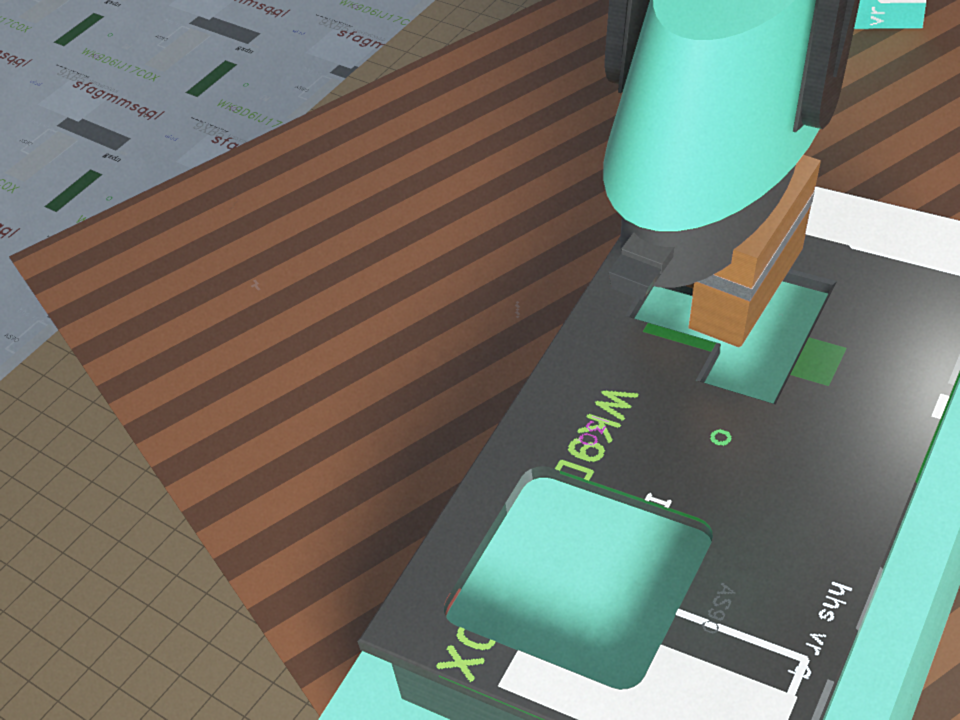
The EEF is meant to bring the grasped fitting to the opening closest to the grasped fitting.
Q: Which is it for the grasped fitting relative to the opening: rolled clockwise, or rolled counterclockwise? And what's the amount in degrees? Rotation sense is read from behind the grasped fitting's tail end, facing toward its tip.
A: Clockwise, 2°
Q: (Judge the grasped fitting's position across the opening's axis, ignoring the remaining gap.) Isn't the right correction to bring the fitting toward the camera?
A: Yes
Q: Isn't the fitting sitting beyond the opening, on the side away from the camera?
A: Yes
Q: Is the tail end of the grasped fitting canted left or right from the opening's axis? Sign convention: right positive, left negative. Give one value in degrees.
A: 5
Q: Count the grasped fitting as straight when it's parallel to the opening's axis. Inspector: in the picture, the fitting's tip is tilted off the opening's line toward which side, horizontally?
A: Left
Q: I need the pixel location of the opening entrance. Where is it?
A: (721, 316)
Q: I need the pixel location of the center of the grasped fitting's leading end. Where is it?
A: (699, 274)
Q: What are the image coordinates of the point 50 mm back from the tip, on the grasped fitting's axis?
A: (733, 31)
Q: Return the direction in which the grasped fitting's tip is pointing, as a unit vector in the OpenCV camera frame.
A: [0.01, 0.68, 0.74]
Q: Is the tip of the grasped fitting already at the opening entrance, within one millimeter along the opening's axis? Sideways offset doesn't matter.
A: No
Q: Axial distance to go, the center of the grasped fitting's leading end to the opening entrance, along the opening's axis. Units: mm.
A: 8 mm
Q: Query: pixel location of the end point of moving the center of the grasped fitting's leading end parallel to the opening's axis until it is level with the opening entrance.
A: (699, 306)
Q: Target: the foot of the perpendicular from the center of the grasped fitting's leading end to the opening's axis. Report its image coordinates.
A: (721, 285)
